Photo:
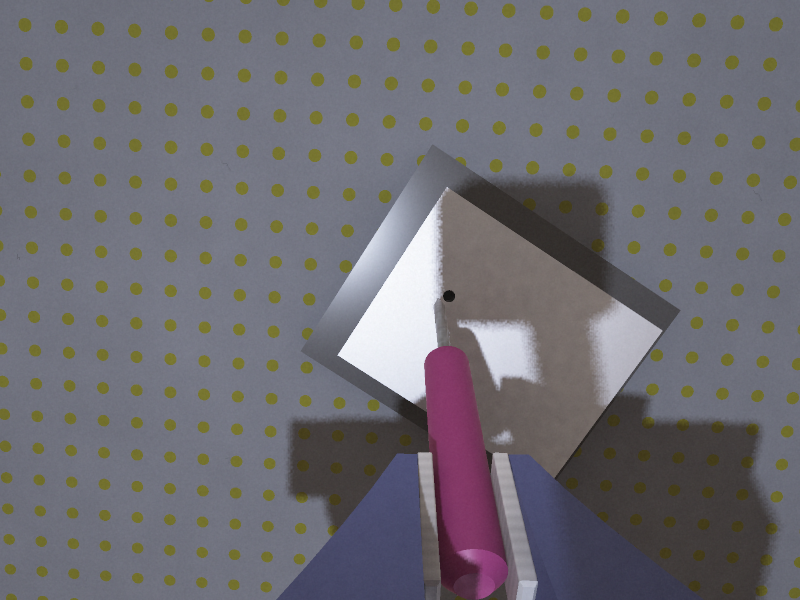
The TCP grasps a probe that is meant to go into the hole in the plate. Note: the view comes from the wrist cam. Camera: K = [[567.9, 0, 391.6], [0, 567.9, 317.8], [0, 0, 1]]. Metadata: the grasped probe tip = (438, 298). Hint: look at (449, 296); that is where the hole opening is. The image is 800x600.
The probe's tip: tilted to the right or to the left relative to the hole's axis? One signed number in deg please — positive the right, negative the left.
-1

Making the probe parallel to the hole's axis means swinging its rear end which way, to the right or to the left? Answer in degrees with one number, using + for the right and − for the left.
-1

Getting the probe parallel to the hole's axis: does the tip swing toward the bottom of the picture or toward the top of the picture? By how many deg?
down, 21°

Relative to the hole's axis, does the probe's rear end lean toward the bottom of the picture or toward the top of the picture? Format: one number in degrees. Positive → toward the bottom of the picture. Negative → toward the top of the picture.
+21

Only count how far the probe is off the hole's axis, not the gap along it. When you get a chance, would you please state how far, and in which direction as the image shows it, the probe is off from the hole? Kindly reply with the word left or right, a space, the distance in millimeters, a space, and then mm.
left 3.2 mm

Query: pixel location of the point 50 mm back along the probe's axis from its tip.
(454, 427)

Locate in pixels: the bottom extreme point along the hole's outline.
(449, 302)

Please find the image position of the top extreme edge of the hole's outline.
(449, 290)

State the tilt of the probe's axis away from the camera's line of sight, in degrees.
27°

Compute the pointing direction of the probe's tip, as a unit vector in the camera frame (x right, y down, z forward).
[0.01, -0.49, 0.87]

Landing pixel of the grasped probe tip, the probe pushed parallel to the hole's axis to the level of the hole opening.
(436, 296)

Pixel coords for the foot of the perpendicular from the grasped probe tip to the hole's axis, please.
(450, 298)
